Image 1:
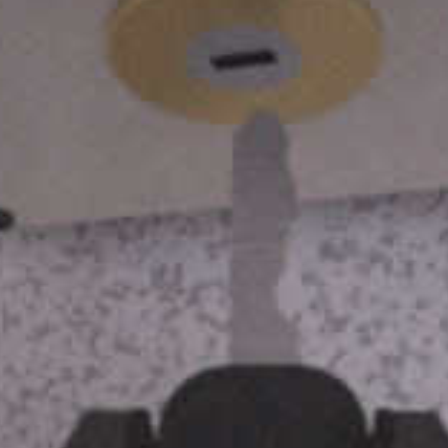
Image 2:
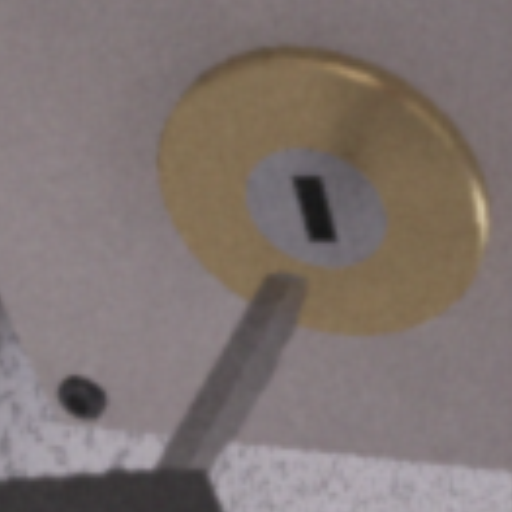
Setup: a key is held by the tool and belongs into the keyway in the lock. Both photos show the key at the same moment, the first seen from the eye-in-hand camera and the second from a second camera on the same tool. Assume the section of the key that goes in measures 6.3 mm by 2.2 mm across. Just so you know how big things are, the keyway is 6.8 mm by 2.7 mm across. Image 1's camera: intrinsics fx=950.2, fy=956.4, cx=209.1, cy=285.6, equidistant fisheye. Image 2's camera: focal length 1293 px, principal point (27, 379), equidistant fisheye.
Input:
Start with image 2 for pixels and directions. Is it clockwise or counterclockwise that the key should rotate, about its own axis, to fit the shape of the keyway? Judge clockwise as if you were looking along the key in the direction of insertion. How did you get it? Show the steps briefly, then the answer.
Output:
Across its tip, its midline runs from (280, 280) to (306, 286)
Matched to the keyway, that would run from (281, 282) to (306, 284)
So it's rolled about 12° clockwise
So: counterclockwise

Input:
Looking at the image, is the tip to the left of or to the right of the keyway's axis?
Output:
right

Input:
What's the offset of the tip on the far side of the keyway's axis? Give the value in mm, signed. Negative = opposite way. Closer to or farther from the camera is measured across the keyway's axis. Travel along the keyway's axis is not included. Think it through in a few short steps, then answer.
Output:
Image 2: tip at (293, 283), keyway at (315, 209)
Image 1: tip at (265, 115), keyway at (243, 59)
Let g be the gap along the axis, d the offset away from image 2's camera, and s the offset to the right in image 2
s ≈ 1.1 mm
In image 2 it looks 6.1 mm out along the axis: 0.67 g + 0.74 d - 0.01 s = 6.1
In image 1 it looks 2.3 mm across the axis (right is positive): 0.96 d + 0.29 s = 2.3
Solving: g = 6.8 mm, d = 2.1 mm
So: 2.1

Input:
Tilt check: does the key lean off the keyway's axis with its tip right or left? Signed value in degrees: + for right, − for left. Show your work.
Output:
Tip at (293, 283)
20 mm back along its center line: (192, 464)
If it were straight, that would be at (203, 465)
The difference has a component of 9.7 px left
At about 14.07 px/mm, that's 9.7 / 14.07 = 0.7 mm
Its rear end leans asin(0.7 / 20) = 2° that way, so its tip points right
So: 2

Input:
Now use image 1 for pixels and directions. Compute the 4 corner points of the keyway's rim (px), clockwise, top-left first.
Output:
(208, 57), (272, 48), (278, 62), (215, 70)

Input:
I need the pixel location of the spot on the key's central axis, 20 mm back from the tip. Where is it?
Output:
(264, 309)

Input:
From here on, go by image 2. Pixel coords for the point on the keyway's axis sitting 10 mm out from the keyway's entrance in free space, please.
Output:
(276, 287)

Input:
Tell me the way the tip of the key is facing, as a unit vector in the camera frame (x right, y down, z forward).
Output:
[0.48, -0.68, 0.55]

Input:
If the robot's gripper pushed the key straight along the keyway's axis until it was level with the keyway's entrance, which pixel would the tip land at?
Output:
(319, 231)

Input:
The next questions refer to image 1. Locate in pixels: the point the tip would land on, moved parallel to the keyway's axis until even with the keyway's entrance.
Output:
(265, 57)

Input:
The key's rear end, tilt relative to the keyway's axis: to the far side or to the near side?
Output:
far side

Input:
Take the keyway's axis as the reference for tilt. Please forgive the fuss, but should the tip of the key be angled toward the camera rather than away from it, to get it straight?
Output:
No

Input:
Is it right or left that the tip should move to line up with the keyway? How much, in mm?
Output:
2.3 mm left

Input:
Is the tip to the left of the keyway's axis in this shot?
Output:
no
